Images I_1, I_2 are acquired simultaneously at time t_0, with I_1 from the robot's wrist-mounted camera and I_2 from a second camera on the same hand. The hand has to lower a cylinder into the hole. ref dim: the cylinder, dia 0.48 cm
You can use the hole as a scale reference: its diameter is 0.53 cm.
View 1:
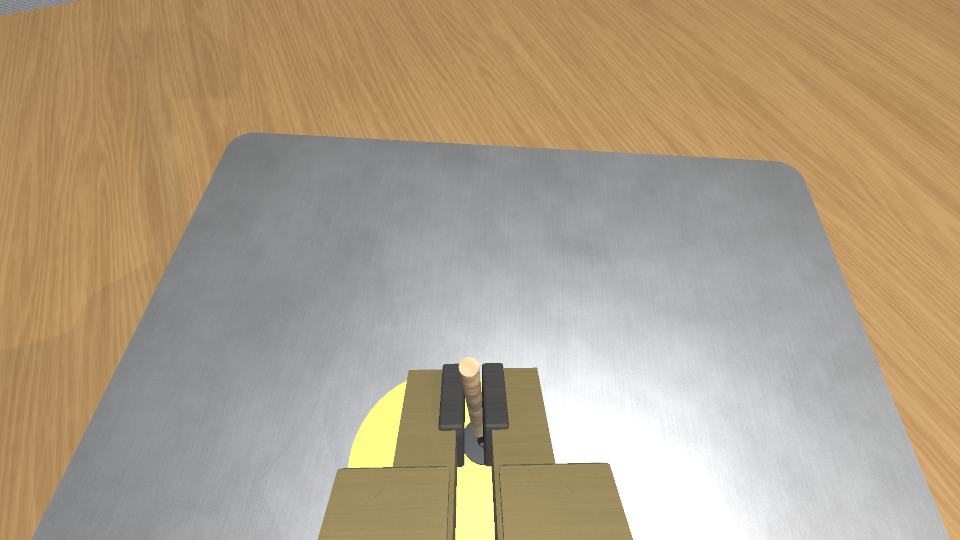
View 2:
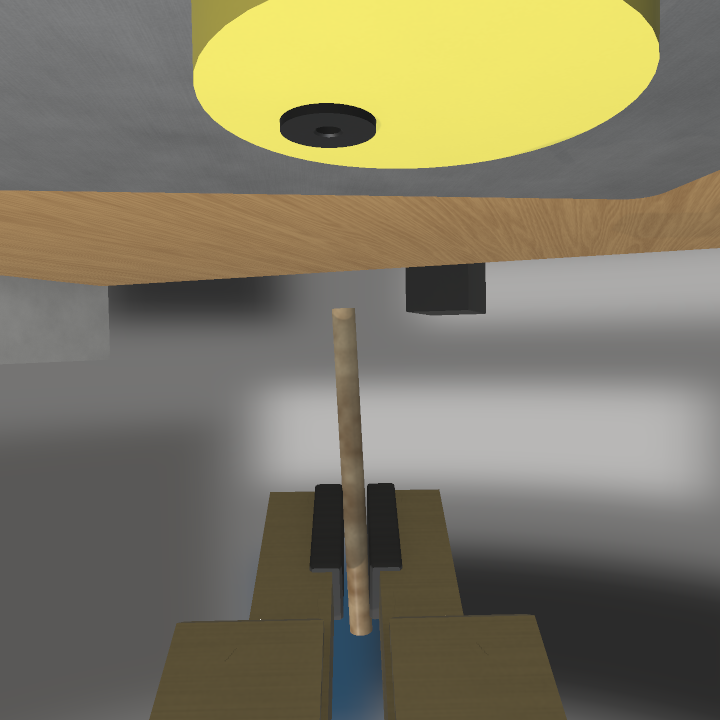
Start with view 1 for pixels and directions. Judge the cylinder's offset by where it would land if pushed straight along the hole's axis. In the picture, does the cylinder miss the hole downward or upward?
It misses downward in the picture.

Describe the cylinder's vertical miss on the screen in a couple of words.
Too far down

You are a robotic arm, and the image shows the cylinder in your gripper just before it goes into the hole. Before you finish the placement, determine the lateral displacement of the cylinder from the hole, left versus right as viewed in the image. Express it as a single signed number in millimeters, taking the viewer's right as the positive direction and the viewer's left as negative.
-2.6 mm

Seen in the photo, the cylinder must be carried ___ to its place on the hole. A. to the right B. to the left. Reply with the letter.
A

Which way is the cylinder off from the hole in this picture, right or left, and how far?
Left, 2.6 mm

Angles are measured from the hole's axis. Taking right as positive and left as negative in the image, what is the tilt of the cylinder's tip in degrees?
2°

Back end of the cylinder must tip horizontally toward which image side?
Right

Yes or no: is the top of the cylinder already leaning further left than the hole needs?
yes
